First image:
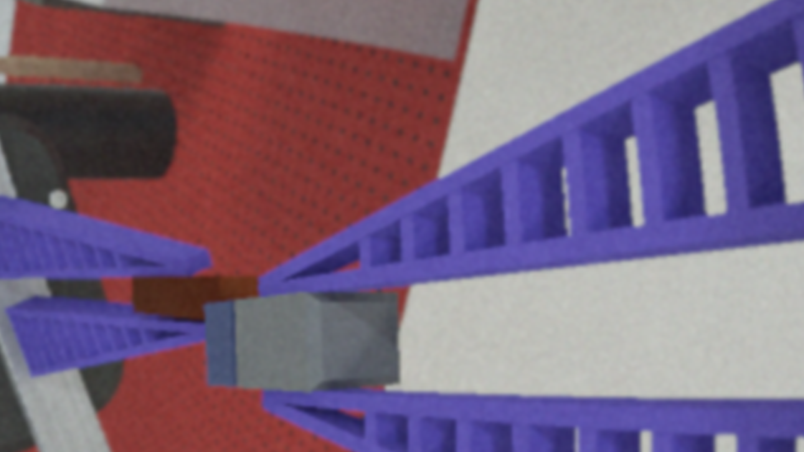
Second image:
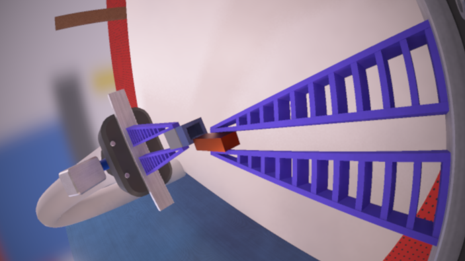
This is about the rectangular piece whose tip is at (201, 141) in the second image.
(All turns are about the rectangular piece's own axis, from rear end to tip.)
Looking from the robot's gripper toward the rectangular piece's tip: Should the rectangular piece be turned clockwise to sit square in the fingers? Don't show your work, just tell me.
yes
